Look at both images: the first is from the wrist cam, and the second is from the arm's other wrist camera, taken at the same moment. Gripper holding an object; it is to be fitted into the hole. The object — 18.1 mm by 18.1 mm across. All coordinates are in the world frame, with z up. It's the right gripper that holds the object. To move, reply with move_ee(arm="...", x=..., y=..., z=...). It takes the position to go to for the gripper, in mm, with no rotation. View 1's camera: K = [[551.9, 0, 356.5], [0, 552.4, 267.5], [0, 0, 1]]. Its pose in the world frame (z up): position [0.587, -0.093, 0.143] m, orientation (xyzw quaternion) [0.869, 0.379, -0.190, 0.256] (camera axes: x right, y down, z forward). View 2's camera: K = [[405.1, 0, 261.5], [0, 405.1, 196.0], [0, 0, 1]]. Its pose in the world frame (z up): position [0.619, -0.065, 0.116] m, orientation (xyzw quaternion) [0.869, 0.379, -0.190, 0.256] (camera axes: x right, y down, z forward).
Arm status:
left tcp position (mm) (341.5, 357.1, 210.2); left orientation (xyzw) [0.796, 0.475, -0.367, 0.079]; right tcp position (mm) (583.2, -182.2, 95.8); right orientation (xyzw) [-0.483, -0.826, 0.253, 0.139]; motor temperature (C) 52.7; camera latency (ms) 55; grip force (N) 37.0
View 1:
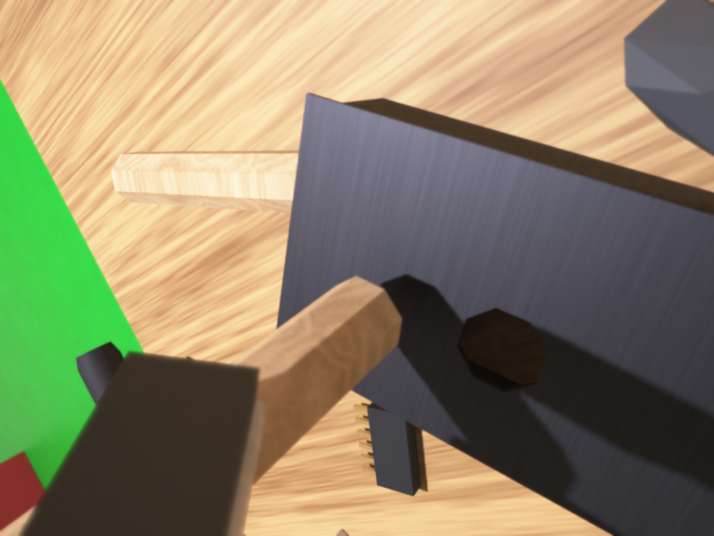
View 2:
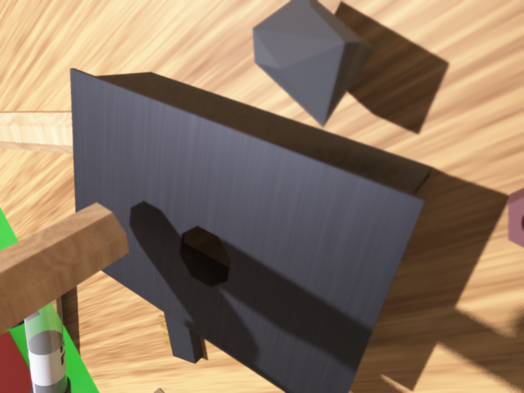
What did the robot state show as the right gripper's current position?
(583.2, -182.2, 95.8)
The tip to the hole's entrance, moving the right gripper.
move_ee(arm="right", x=608.8, y=-168.8, z=84.0)
